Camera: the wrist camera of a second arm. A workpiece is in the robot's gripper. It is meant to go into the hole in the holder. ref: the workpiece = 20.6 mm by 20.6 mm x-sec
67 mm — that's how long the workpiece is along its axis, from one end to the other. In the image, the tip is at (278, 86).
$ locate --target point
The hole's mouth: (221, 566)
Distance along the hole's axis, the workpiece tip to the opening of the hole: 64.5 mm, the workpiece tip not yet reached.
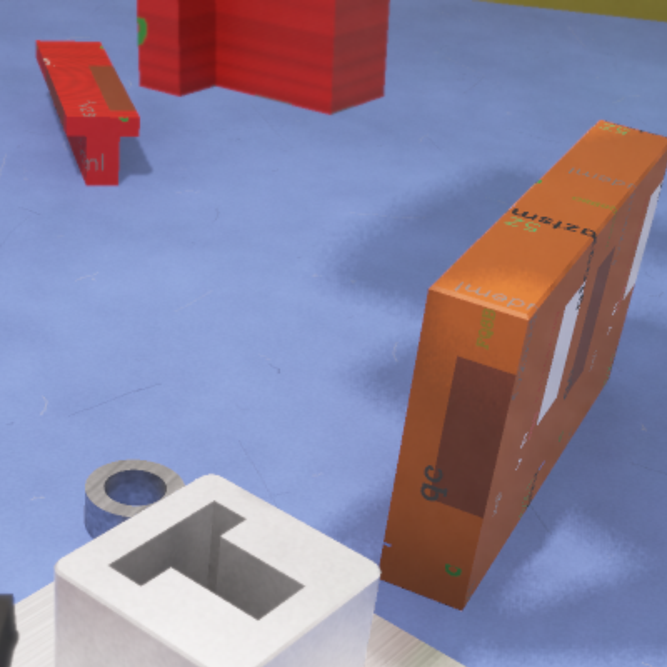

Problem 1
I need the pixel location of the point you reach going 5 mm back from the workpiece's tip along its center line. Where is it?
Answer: (279, 37)
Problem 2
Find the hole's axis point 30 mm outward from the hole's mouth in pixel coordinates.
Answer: (238, 370)
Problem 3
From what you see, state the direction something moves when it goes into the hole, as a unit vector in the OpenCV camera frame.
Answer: [-0.12, 0.82, 0.56]
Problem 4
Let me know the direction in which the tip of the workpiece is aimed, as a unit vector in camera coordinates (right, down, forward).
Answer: [-0.04, 0.85, 0.52]
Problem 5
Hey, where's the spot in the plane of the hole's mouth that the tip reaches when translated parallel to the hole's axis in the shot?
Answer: (232, 565)
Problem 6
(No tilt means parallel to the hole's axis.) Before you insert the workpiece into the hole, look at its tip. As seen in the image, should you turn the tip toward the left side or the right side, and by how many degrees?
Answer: The left side, 4 degrees
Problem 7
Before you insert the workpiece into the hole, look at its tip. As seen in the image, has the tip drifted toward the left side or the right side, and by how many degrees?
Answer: The right side, 4 degrees
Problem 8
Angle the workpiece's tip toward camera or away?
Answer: away
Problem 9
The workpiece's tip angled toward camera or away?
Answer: toward
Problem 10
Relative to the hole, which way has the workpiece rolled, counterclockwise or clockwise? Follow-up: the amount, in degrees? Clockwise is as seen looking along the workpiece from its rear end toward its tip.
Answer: counterclockwise, 1 deg
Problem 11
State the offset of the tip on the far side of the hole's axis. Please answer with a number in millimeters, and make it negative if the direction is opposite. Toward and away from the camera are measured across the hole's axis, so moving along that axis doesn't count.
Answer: +0.5
